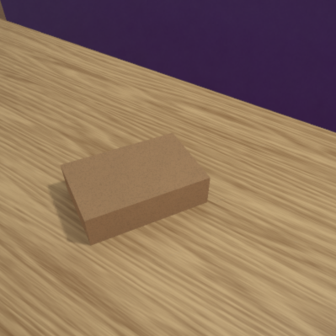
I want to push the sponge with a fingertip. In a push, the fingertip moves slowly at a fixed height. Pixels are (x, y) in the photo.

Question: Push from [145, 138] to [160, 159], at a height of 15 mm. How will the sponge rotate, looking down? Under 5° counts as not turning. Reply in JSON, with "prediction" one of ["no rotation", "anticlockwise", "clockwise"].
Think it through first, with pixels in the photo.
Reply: In the photo, it goes mostly down.
The center of mass is at [135, 184].
The push's line passes right of the center of mass.
Pushing down, right of the center of mass, turns it clockwise.
Answer: {"prediction": "clockwise"}
